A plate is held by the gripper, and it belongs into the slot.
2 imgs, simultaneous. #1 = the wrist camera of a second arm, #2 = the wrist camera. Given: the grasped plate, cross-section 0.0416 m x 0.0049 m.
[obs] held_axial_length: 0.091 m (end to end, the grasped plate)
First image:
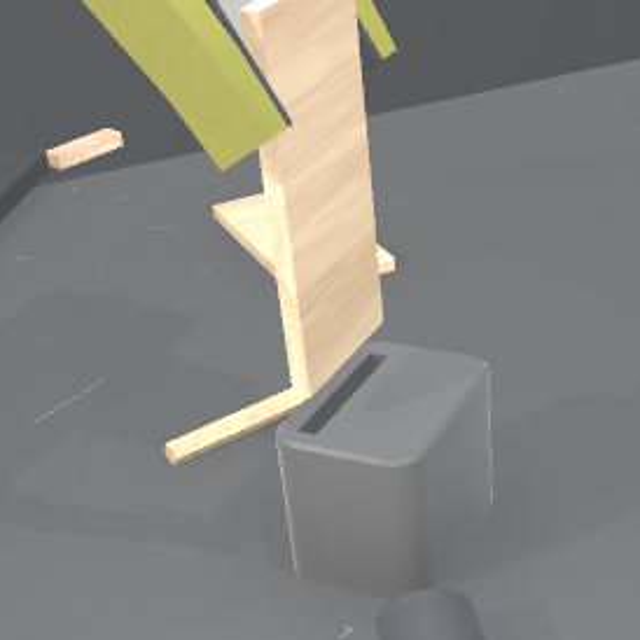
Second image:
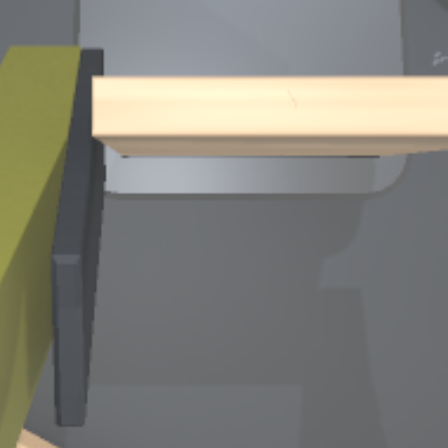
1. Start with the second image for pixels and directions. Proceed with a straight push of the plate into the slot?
Yes. It's lined up and straight, so guide it straight in.
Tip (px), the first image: (340, 357)
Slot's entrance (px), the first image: (344, 392)
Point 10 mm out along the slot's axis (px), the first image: (340, 358)
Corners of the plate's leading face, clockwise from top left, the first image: (367, 319), (383, 322), (310, 399), (293, 395)
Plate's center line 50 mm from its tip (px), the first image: (318, 168)
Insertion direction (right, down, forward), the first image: [0.07, 0.79, 0.61]
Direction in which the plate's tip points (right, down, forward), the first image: [0.08, 0.79, 0.61]
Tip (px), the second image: (255, 139)
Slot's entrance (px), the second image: (250, 141)
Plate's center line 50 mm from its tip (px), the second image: (288, 125)
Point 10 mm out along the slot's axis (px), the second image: (254, 139)
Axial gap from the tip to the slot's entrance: 1.03 cm
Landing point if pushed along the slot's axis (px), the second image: (251, 141)
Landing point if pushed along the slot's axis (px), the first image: (343, 392)
